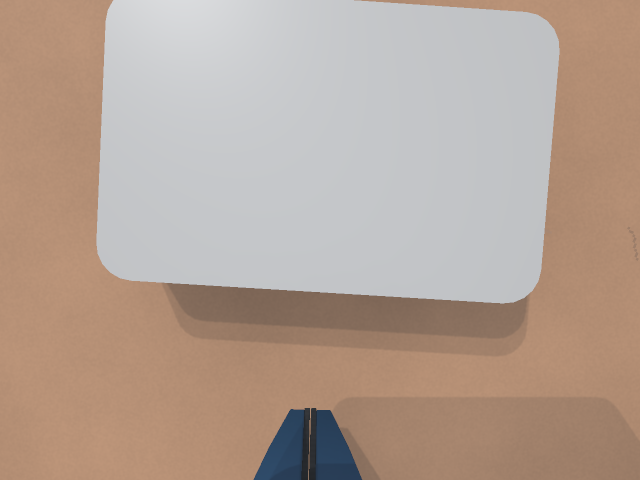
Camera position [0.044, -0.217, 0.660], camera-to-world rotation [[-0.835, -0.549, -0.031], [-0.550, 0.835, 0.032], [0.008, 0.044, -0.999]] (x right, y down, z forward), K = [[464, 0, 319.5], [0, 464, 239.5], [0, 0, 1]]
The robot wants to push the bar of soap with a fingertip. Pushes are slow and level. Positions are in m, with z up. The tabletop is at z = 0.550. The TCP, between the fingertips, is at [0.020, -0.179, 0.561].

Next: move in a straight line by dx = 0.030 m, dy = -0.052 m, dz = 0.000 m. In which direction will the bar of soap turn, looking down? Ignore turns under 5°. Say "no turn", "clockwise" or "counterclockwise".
no turn

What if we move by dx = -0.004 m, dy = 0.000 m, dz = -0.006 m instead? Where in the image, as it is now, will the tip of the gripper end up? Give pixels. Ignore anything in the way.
[324, 426]

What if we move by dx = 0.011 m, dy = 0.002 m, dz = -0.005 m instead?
[263, 398]
